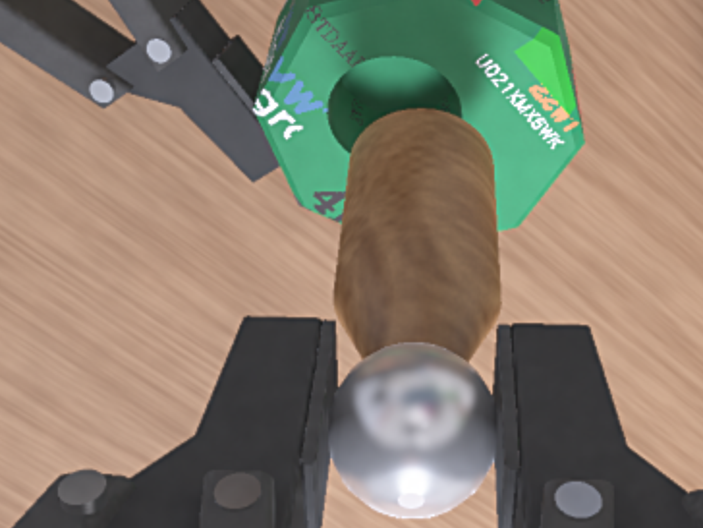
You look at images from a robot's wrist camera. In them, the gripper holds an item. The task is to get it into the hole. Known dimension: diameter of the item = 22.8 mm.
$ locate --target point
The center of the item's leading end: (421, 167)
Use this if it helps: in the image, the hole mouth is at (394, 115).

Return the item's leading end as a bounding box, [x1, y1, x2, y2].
[352, 109, 490, 221]
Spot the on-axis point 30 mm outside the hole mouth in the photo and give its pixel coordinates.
(385, 228)
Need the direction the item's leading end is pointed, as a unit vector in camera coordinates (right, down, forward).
[0.01, -0.62, 0.78]
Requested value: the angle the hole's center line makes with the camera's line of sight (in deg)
34.1
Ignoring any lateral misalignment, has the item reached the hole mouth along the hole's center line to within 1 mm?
No
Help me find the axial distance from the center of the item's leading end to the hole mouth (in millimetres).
17.3
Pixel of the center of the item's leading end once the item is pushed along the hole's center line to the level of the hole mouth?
(424, 106)
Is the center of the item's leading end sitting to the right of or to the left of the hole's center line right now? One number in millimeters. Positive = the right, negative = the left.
+4.9
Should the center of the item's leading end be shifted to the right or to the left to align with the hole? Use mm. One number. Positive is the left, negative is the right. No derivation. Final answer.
+4.9
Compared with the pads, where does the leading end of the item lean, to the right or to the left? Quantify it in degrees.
0.4° left
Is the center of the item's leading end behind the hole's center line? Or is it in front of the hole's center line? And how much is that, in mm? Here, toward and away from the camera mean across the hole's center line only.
2.1 mm in front
